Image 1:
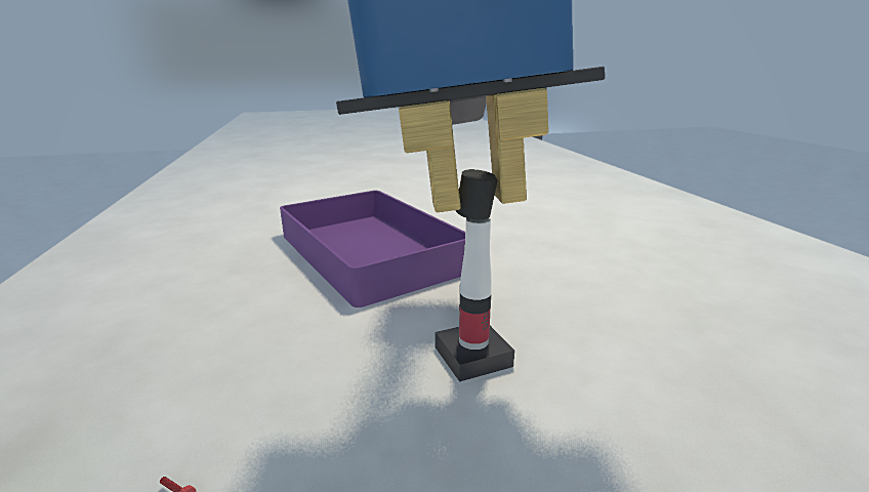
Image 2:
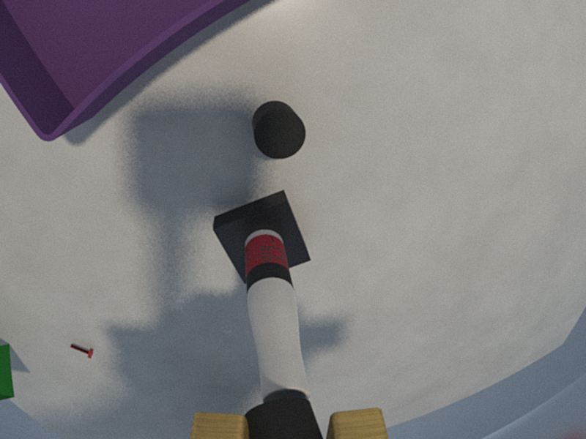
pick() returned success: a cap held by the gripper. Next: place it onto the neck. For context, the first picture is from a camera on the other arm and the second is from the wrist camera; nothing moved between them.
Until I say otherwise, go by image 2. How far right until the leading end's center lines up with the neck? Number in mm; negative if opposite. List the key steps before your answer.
Leading end at (277, 411), neck at (286, 399)
Gap along the axis ≈ 3.5 mm
Pushed straight on, it lands at (275, 400)
Its miss has a component of 10.9 px left
Scale that way ≈ 3.57 px/mm
Offset = 10.9 / 3.57 = 3.1 mm
Answer: 3.1

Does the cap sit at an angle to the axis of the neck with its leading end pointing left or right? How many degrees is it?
7 degrees left

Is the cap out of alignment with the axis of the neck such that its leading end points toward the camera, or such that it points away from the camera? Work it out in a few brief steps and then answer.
If it were straight, the cap would be seen about 65° from end-on
It's seen about 70° from end-on
Its rear end leans 70 - 65 = 5° away from the camera, so its leading end points toward the camera
Answer: toward

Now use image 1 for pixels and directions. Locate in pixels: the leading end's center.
(472, 213)

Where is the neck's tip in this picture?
(478, 219)

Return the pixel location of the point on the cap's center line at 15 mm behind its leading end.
(477, 186)

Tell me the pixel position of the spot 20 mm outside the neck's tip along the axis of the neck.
(479, 182)

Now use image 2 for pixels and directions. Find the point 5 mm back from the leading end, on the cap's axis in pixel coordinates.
(281, 427)

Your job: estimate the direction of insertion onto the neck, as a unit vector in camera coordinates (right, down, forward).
[-0.14, -0.50, 0.85]

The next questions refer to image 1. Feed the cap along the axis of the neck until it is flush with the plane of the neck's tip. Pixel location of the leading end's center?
(472, 219)

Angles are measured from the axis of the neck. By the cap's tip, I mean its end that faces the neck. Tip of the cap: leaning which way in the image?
Left

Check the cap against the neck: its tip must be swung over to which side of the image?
Right

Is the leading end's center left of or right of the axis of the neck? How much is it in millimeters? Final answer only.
3.1 mm left
